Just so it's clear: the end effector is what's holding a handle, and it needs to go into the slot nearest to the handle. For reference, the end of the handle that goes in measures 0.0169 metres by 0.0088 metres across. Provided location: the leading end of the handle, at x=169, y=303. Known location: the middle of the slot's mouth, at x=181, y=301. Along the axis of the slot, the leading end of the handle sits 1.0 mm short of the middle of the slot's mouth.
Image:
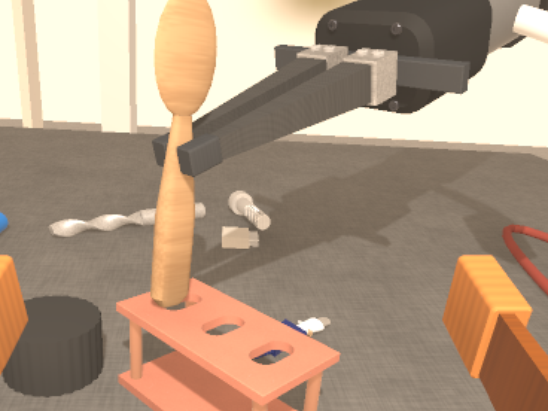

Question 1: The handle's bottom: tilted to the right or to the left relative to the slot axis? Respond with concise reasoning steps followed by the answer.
Bottom at x=169, y=303
50 mm back along its center line: x=177, y=179
If it were straight, that would be at x=171, y=181
The difference has a component of 6.8 px to the right
At about 2.74 px/mm, that's 6.8 / 2.74 = 2.5 mm
Its back end leans asin(2.5 / 50) = 3° that way, so its bottom points to the left
So: left

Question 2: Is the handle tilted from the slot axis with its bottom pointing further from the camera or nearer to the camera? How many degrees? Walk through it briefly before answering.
Bottom at x=169, y=303
50 mm back along its center line: x=177, y=179
If it were straight, that would be at x=171, y=181
The difference has a component of 2.2 px further from the camera
At about 0.7 px/mm, that's 2.2 / 0.7 = 3.1 mm
Its back end leans asin(3.1 / 50) = 4° that way, so its bottom points nearer to the camera
So: 4 degrees nearer

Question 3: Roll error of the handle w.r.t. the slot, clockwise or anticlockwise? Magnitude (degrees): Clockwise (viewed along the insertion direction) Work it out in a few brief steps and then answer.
Across its bottom, its midline runs from x=159, y=306 to x=178, y=300
Matched to the slot, that would run from x=159, y=306 to x=178, y=300
So it's rolled about 0°
So: 0 degrees

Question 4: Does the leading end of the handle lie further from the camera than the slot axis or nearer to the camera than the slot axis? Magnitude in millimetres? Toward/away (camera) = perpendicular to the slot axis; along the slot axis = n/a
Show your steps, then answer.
Bottom at x=169, y=303, slot at x=181, y=301
Gap along the axis ≈ 1.0 mm
Pushed straight in, it lands at x=169, y=305
Its miss has a component of 4.4 px nearer to the camera
Scale that way ≈ 1.12 px/mm
Offset = 4.4 / 1.12 = 3.9 mm
So: 3.9 mm nearer

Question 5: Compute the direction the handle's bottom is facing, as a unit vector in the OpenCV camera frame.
[-0.11, 0.93, 0.35]
